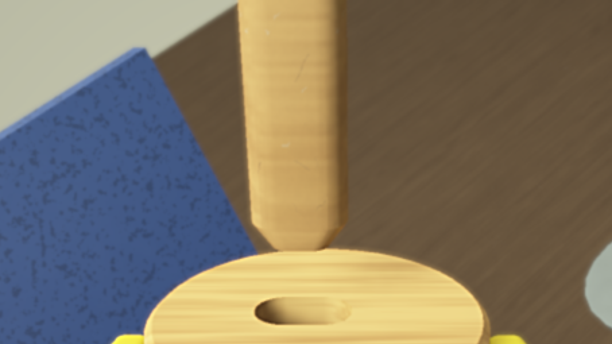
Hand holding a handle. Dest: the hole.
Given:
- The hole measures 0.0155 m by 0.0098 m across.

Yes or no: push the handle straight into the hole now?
Yes. It's lined up and straight, so guide it straight in.

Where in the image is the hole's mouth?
[303, 310]

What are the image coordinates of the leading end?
[300, 244]

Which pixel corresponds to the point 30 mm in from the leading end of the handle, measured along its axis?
[293, 34]

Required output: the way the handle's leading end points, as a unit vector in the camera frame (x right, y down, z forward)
[0.00, 0.86, 0.51]

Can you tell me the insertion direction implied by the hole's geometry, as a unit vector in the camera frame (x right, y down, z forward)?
[0.00, 0.86, 0.51]

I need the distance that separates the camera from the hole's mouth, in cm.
13.9 cm

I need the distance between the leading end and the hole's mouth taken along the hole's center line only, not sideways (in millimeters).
11.1 mm

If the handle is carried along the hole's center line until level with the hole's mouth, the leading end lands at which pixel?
[303, 310]

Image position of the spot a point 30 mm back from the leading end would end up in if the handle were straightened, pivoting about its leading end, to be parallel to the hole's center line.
[293, 34]

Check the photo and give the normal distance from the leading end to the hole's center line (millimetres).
0.0 mm

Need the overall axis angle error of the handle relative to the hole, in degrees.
0°
